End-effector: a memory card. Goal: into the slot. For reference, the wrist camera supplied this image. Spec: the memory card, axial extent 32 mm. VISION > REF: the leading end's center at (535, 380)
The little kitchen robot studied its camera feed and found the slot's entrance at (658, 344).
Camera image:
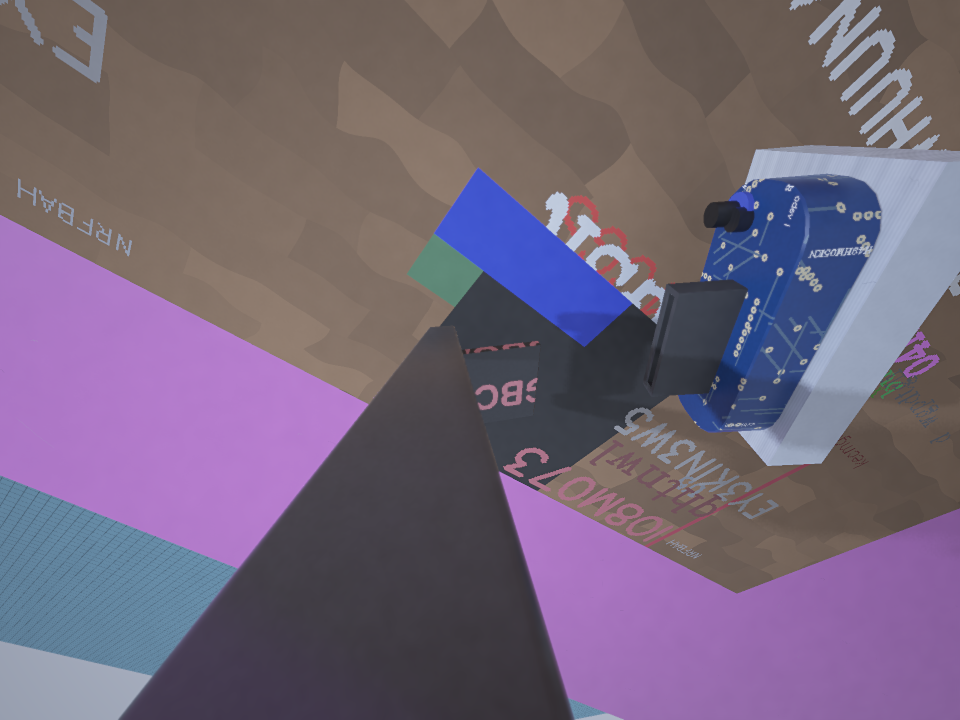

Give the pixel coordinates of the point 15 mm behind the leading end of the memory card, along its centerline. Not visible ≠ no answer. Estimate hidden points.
(482, 387)
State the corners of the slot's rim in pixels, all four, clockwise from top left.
(668, 293), (673, 297), (650, 387), (646, 382)
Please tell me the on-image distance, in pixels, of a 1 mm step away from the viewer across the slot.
2.1
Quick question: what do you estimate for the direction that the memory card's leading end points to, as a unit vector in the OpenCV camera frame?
[0.98, -0.12, 0.18]
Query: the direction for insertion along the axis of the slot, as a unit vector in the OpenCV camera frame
[1.00, -0.06, -0.04]
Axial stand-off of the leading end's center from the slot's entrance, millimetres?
27 mm
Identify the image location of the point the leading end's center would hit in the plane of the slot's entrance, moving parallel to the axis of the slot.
(637, 374)
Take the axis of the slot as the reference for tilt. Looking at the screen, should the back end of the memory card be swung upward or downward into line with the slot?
upward
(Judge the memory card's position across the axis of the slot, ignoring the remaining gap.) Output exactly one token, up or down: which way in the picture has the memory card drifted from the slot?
down
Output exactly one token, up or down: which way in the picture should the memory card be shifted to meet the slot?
up
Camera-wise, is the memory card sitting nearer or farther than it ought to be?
farther
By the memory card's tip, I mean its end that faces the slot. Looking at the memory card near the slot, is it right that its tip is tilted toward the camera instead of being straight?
No
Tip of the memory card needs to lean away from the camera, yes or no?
No
